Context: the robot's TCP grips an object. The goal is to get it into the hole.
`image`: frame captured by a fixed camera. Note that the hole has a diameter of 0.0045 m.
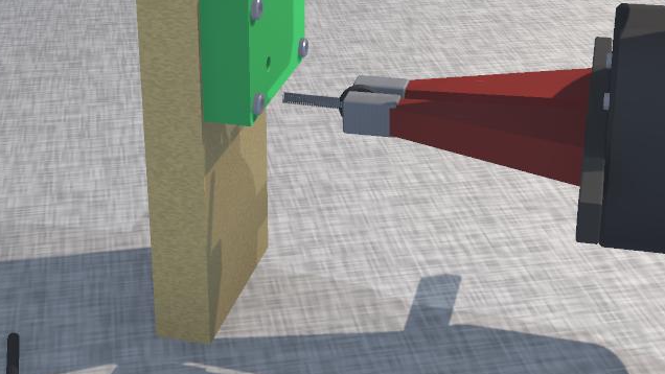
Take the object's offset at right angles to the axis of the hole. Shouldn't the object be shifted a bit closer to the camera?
Yes
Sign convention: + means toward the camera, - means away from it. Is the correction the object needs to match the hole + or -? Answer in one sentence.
The correction is +.
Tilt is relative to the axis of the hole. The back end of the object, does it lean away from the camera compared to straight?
Yes
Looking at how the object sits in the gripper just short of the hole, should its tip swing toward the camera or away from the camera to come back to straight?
Its tip should swing 17° away from the camera.
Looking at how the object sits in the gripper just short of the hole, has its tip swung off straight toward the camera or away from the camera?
Its tip has swung 17° toward the camera.
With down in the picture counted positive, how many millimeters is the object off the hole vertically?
9.9 mm
